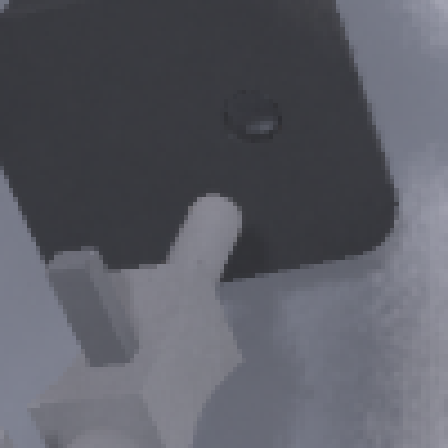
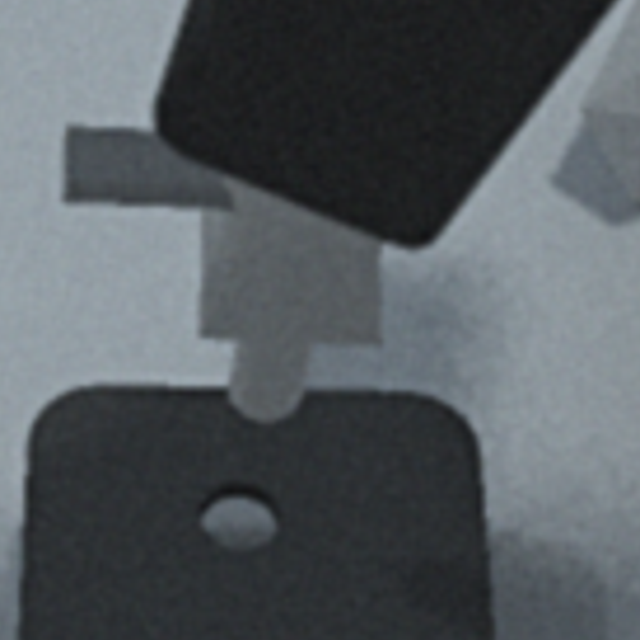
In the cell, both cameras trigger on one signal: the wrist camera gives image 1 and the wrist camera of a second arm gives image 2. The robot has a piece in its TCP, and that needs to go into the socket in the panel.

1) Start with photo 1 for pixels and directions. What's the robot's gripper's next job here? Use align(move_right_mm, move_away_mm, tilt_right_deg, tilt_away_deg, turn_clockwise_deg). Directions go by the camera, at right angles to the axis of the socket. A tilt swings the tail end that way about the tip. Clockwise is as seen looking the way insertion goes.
align(0.5, -1.1, 5, -6, 0)
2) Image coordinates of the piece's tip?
x=217, y=216
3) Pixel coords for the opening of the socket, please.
x=251, y=118
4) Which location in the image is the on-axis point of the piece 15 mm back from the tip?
x=169, y=320
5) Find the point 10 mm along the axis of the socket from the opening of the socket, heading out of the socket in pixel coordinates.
x=236, y=170
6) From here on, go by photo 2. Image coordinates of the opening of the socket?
x=240, y=514
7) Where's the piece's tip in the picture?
x=264, y=389
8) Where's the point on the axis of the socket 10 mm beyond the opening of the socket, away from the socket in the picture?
x=248, y=433
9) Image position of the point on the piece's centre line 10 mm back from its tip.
x=282, y=311
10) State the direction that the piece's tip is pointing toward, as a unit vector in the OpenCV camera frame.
[-0.05, 0.38, 0.92]
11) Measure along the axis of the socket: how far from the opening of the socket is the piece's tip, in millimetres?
17 mm
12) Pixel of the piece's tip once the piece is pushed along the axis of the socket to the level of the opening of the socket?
x=249, y=527
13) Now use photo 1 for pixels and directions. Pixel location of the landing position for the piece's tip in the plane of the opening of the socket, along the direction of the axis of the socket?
x=243, y=126
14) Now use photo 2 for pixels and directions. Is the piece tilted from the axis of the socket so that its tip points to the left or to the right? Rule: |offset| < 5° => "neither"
neither
